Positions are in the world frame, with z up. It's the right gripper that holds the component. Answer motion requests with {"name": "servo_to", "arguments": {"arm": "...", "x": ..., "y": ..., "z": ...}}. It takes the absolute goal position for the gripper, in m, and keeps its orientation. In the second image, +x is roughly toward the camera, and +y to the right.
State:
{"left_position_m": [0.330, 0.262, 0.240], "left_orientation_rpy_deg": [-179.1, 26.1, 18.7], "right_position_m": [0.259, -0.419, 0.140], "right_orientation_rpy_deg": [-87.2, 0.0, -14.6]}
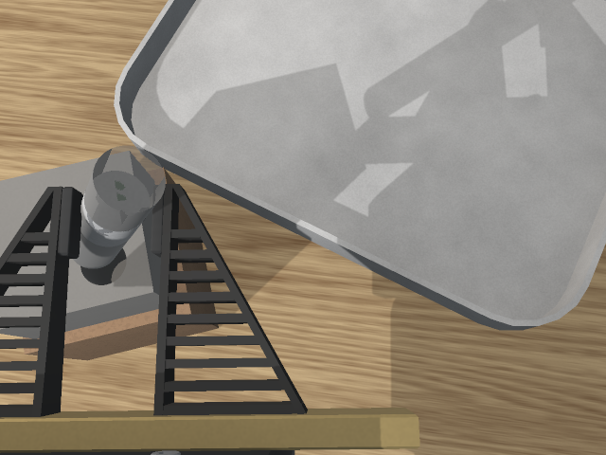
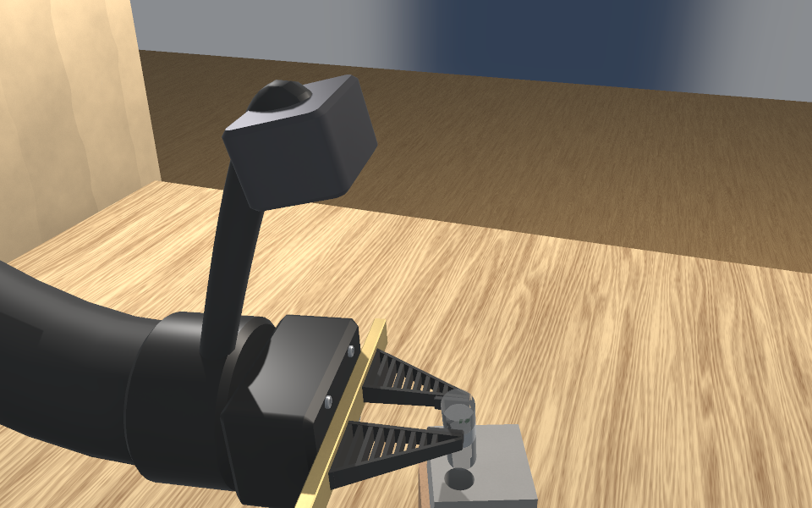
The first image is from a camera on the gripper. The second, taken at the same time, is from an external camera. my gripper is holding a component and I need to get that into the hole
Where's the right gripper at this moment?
[0.259, -0.419, 0.140]
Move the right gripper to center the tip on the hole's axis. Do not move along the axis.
{"name": "servo_to", "arguments": {"arm": "right", "x": 0.255, "y": -0.419, "z": 0.140}}
